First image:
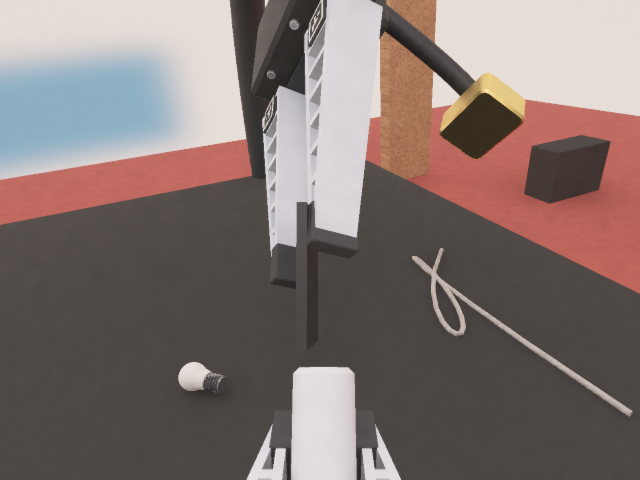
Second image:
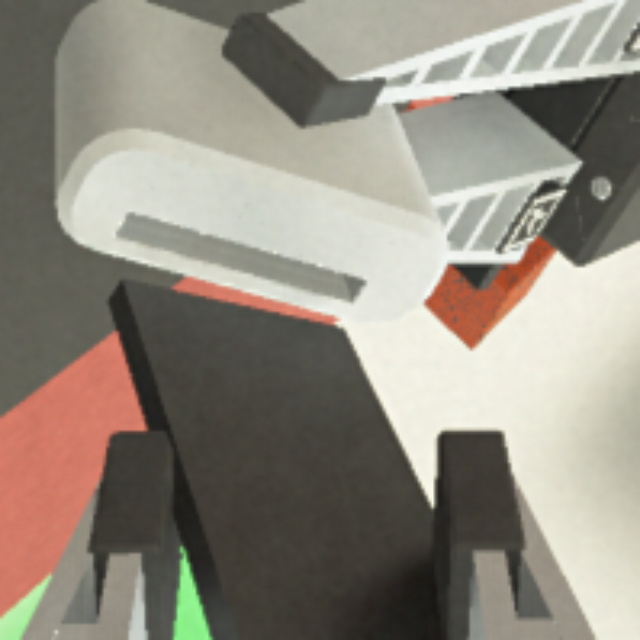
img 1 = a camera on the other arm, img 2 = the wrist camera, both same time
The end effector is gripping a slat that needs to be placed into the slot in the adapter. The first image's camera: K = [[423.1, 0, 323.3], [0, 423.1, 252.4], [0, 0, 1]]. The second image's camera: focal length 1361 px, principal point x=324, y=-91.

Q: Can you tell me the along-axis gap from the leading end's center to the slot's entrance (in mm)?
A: 9.5 mm
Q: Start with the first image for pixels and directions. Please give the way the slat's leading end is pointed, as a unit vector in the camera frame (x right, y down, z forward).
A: [0.00, 1.00, -0.09]
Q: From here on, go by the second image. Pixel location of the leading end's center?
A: x=231, y=313
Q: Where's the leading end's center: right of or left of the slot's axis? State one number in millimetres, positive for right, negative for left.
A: -3.2
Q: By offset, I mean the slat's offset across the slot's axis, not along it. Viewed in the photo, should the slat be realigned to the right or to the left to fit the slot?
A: Right
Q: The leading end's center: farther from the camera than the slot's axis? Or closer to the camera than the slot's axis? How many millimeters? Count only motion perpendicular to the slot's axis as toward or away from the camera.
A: farther, 0.8 mm
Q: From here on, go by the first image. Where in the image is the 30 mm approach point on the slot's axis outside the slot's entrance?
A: x=314, y=295
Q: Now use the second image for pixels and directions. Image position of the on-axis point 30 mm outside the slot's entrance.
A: x=274, y=415
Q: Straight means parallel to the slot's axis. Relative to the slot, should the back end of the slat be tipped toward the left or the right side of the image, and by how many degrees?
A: Toward the left side, 9 degrees
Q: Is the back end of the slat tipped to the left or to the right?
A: right
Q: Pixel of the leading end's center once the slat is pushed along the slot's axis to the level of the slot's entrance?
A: x=223, y=268
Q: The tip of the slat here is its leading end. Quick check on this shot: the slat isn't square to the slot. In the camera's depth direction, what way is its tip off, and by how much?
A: Toward the camera, 6°
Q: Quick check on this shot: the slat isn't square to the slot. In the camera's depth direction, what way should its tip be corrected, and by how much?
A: Away from the camera, 6°
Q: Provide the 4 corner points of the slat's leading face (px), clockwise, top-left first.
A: x=121, y=277, x=343, y=326, x=329, y=346, x=106, y=299
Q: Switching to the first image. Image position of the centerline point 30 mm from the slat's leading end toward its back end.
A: x=308, y=272
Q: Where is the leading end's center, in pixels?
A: x=308, y=345
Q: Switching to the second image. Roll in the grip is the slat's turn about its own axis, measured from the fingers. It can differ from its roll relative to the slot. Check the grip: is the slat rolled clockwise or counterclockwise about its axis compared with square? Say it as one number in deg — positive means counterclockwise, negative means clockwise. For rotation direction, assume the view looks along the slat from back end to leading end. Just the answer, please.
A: -34
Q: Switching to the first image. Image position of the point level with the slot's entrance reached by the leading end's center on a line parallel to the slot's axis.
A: x=307, y=369
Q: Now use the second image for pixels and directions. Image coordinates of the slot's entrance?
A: x=244, y=260
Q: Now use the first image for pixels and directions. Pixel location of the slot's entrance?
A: x=313, y=369
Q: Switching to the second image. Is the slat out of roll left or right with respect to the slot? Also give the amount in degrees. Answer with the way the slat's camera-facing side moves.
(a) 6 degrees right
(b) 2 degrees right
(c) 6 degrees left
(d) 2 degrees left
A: a
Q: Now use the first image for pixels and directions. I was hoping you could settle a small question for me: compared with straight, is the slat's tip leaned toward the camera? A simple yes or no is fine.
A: No
